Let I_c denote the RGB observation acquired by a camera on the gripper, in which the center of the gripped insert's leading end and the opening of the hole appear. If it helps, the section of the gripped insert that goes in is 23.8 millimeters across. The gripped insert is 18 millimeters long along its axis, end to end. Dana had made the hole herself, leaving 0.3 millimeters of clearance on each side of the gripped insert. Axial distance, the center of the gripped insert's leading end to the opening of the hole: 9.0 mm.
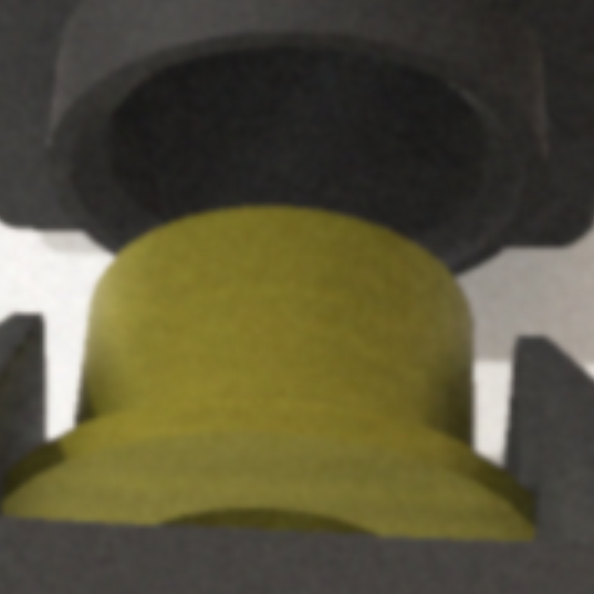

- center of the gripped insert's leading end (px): [280, 331]
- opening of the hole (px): [296, 184]
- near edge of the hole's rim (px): [301, 68]
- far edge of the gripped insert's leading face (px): [276, 434]
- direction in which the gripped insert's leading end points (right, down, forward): [0.04, -0.80, 0.60]
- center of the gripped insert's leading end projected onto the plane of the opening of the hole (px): [285, 206]
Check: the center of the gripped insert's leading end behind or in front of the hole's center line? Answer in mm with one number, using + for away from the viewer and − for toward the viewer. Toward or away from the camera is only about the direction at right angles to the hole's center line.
2.7
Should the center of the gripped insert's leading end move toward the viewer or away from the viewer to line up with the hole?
toward
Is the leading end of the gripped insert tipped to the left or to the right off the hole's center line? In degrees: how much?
right, 1 degree
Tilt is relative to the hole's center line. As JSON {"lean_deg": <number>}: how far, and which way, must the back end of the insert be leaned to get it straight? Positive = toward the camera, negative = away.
{"lean_deg": -8}
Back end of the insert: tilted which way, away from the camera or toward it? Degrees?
Toward the camera, 8°
